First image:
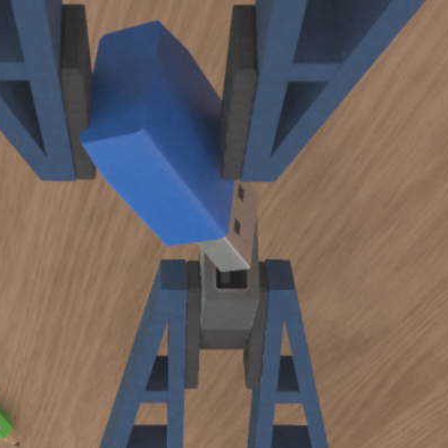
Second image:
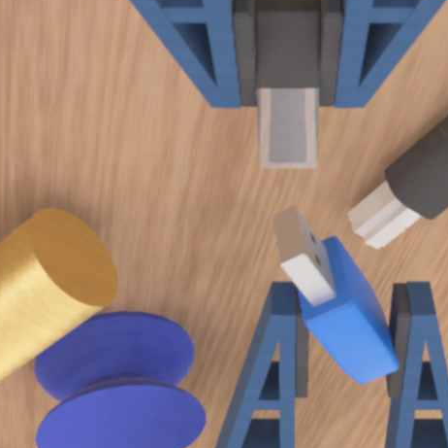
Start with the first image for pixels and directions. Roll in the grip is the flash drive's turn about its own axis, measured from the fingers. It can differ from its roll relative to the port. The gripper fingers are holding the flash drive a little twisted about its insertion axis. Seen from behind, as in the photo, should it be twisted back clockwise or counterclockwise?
Counterclockwise
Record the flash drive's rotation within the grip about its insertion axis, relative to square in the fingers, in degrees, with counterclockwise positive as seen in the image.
-8°
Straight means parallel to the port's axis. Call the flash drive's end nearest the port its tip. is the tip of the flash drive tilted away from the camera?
no
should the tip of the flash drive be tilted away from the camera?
yes
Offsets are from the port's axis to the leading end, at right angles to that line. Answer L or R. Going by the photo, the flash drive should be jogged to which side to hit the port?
L
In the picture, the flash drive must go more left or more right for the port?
More left
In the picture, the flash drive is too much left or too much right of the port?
Too much right
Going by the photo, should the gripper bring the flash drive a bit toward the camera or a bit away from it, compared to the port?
A bit away from the camera, 3.9 mm.
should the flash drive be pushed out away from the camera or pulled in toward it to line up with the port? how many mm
pushed out away from the camera, 3.9 mm
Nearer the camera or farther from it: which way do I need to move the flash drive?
Farther from it.
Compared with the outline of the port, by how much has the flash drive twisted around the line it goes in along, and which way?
Clockwise, 6°.
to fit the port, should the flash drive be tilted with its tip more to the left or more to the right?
left
